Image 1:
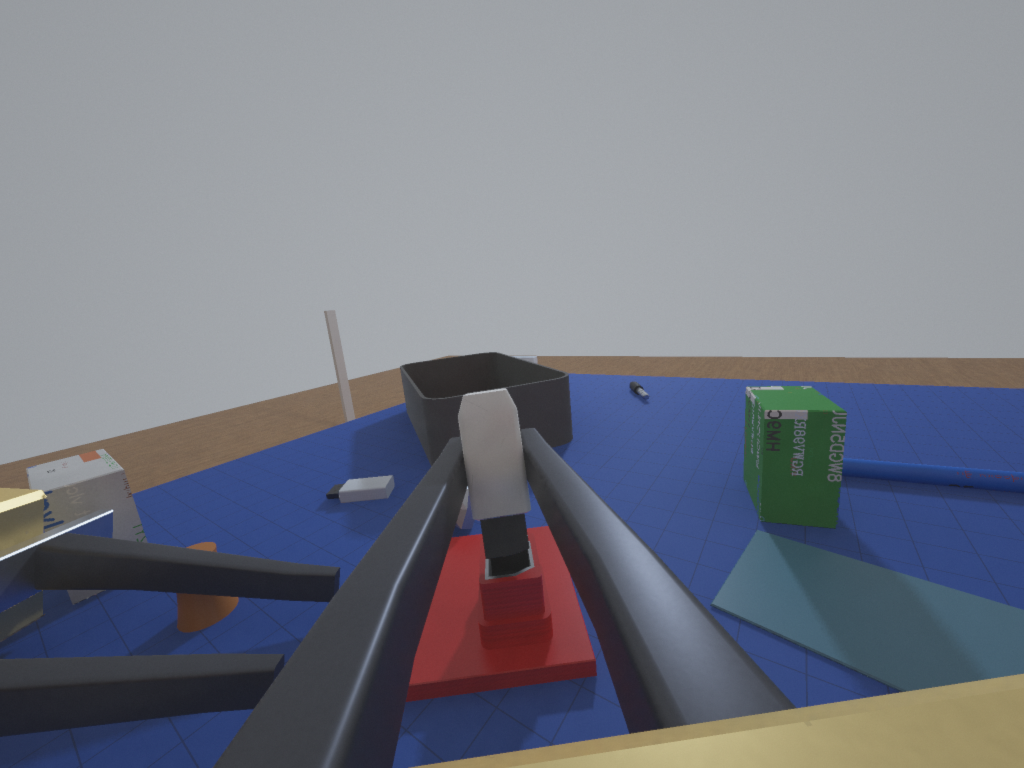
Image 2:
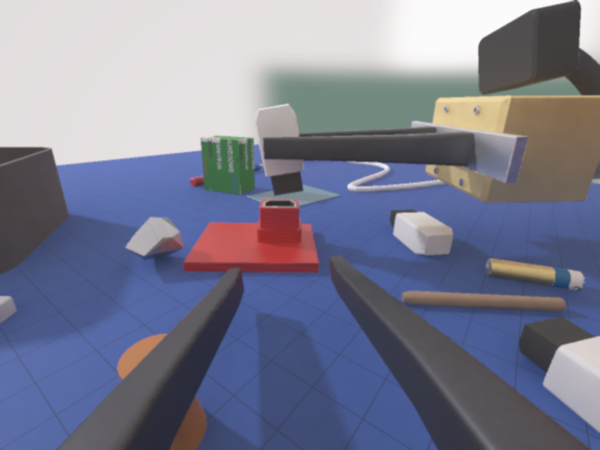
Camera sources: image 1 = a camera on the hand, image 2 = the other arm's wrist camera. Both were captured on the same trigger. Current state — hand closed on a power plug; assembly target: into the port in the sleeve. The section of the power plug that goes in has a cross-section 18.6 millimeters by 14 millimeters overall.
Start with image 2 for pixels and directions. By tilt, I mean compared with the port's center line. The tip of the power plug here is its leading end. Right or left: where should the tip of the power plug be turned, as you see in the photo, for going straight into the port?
left
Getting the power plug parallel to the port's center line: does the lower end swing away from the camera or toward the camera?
toward
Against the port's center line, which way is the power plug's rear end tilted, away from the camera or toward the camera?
toward
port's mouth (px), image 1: (508, 556)
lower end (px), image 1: (507, 543)
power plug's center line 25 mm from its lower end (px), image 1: (496, 469)
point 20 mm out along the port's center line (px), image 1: (503, 504)
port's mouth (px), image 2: (279, 203)
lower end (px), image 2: (288, 190)
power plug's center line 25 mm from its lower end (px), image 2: (281, 151)
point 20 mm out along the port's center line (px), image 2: (280, 173)
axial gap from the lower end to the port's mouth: 8.8 mm
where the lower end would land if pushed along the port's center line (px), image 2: (288, 203)
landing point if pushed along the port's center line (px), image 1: (509, 566)
